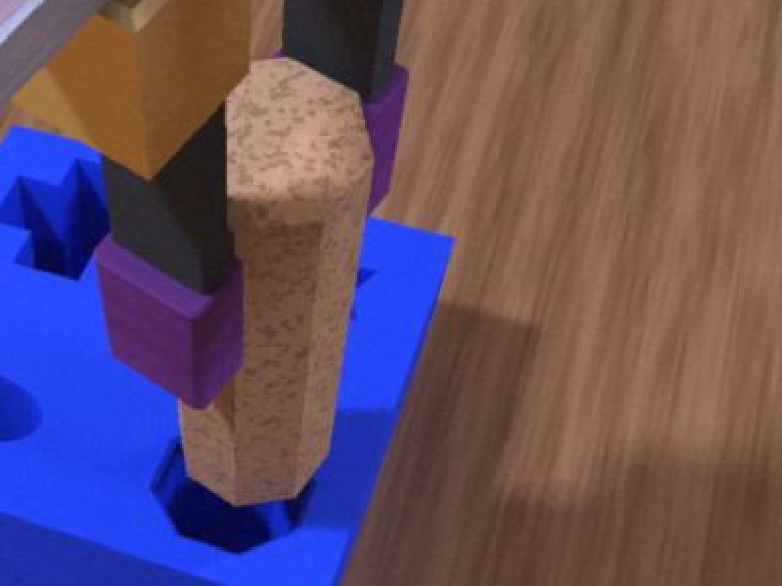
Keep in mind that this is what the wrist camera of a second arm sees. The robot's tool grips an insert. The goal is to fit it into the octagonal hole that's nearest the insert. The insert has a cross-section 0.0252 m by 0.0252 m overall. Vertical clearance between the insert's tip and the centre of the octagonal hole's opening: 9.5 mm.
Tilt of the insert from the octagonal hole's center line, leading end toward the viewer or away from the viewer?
Away

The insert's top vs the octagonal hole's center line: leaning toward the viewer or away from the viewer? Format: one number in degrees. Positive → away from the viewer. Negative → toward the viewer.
-9

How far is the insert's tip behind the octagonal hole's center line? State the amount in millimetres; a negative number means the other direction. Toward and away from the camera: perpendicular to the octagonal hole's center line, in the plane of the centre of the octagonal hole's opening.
4

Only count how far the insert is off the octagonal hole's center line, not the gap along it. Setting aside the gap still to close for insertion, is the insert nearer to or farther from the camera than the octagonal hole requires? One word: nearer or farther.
farther

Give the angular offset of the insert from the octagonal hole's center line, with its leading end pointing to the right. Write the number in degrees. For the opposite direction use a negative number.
3

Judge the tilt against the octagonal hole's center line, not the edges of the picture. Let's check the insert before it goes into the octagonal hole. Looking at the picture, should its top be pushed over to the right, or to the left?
Right
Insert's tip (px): (253,439)
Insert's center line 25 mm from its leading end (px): (255,363)
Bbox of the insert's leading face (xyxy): [181, 376, 326, 504]
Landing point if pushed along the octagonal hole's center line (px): (249,470)
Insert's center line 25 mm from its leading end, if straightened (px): (264,344)
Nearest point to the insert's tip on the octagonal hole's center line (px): (236,454)
